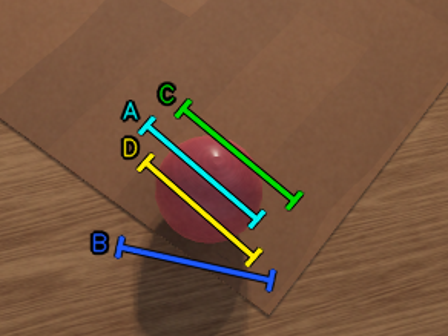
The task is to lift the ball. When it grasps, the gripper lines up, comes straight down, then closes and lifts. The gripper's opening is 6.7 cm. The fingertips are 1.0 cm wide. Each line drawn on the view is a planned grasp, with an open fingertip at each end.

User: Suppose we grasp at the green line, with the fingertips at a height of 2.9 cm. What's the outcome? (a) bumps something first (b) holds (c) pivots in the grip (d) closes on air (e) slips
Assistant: e
